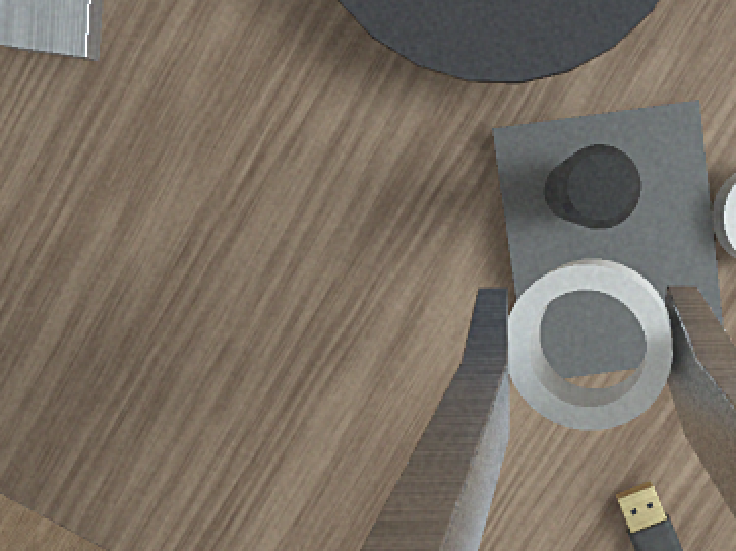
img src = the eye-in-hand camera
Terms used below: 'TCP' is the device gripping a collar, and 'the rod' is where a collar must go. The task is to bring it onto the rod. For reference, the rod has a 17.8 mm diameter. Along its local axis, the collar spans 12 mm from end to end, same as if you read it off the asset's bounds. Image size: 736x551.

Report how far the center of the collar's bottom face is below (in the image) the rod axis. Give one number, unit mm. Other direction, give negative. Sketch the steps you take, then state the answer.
Leading end at (593, 335), rod at (600, 186)
Gap along the axis ≈ 9.0 mm
Pushed straight on, it lands at (588, 327)
Its miss has a component of 140.5 px down in the image
Scale that way ≈ 4.71 px/mm
Offset = 140.5 / 4.71 = 29.8 mm
=> +29.8

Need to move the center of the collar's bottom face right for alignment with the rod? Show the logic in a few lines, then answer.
Leading end at (593, 335), rod at (600, 186)
Gap along the axis ≈ 9.0 mm
Pushed straight on, it lands at (588, 327)
Its miss has a component of 11.0 px left
Scale that way ≈ 4.71 px/mm
Offset = 11.0 / 4.71 = 2.3 mm
=> Yes

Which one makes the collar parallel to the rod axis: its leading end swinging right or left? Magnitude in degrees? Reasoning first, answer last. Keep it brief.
Leading end at (593, 335)
10 mm back along its center line: (587, 346)
If it were straight, that would be at (599, 346)
The difference has a component of 11.7 px left
At about 5.34 px/mm, that's 11.7 / 5.34 = 2.2 mm
Its rear end leans asin(2.2 / 10) = 13° that way, so its leading end points right
=> 13° left

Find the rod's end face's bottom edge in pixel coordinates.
(600, 219)

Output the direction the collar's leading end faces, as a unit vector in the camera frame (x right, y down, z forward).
[0.20, -0.12, 0.97]

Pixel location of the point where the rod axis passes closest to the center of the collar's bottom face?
(606, 186)
